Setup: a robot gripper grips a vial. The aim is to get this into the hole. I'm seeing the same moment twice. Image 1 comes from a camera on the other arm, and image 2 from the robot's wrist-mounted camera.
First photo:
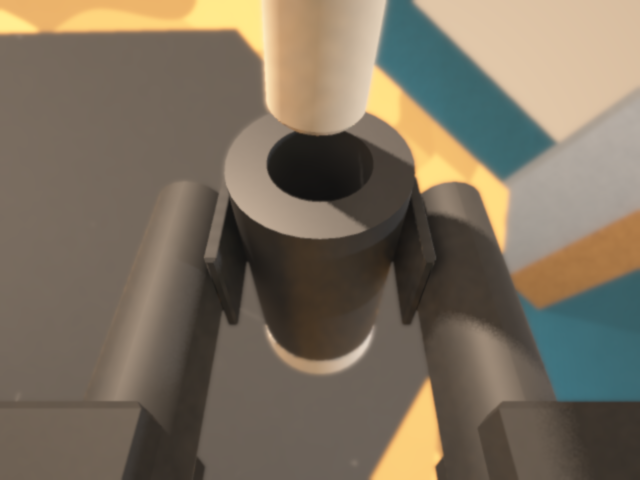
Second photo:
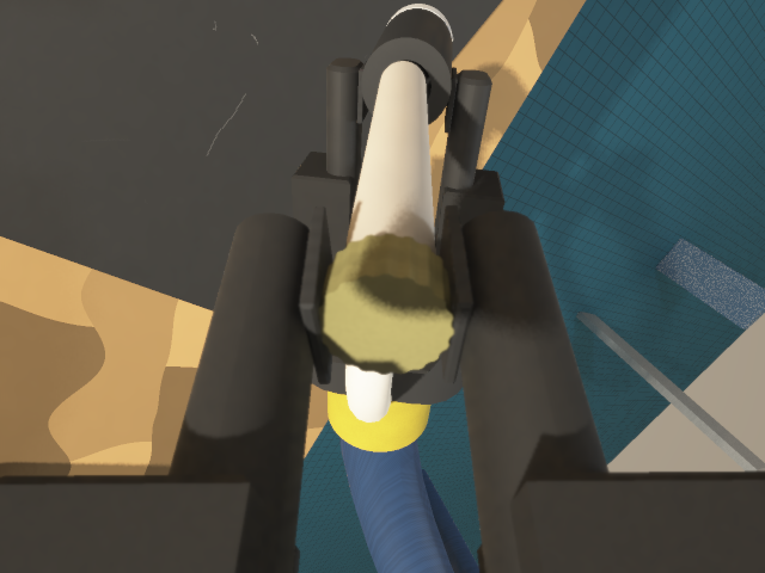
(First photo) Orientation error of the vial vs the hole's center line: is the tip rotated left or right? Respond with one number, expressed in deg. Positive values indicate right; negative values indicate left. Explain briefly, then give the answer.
Tip at [316, 106]
10 mm back along its center line: [321, 32]
If it were straight, that would be at [315, 33]
The difference has a component of 5.6 px right
At about 8.54 px/mm, that's 5.6 / 8.54 = 0.7 mm
Its back end leans asin(0.7 / 10) = 4° that way, so its tip points left
Answer: -4
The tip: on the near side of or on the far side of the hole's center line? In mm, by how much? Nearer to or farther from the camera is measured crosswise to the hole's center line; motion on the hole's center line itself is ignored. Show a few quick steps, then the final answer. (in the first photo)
The first photo: tip at [316, 106], hole at [319, 161]
The second photo: tip at [402, 84], hole at [405, 87]
Let g be the gap along the axis, d the offset away from the first photo's camera, and s the offset to the right in the first photo
s ≈ -0.5 mm
In the first photo it looks 7.4 mm out along the axis: 0.72 g + 0.69 d = 7.4
In the second photo it looks -0.4 mm out along the axis: 0.29 g - 0.94 d - 0.18 s = -0.4
Solving: g = 7.5 mm, d = 2.8 mm
Answer: Far side, 2.8 mm
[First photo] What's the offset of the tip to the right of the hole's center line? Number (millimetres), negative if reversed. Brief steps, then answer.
Tip at [316, 106], hole at [319, 161]
Gap along the axis ≈ 7.5 mm
Pushed straight in, it lands at [316, 148]
Its miss has a component of 3.3 px left
Scale that way ≈ 6.63 px/mm
Offset = 3.3 / 6.63 = 0.5 mm
Answer: -0.5
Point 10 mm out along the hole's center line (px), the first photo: [319, 103]
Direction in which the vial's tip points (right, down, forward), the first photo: [-0.07, 0.59, 0.80]
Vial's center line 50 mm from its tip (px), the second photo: [397, 151]
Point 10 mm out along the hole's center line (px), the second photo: [402, 97]
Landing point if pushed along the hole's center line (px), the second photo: [404, 77]
